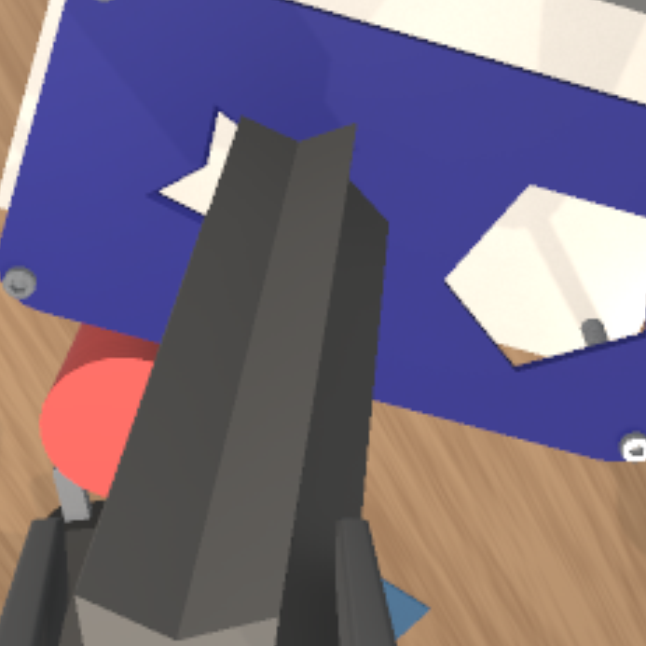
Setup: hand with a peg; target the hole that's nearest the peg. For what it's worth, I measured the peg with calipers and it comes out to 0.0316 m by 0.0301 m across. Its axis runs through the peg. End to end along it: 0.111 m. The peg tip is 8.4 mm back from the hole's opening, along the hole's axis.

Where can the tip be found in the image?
x=297, y=189

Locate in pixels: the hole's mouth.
x=250, y=195

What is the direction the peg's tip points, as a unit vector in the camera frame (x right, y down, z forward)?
[0.14, -0.37, 0.92]

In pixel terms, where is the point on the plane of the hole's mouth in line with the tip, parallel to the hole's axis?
x=297, y=166

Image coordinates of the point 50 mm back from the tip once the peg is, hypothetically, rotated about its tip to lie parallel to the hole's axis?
x=302, y=366

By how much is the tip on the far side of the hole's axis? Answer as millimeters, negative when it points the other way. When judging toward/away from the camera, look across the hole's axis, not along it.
-5.8

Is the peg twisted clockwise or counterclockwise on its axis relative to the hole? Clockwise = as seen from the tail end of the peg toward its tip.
counterclockwise

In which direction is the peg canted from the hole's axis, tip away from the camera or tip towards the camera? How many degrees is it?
away, 1°

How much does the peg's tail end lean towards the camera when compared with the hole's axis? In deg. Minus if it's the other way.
1

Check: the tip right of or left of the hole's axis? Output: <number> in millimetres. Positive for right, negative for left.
8.3

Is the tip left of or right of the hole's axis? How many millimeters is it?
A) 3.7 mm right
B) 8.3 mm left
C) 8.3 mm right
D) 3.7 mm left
C

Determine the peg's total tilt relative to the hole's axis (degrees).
7°
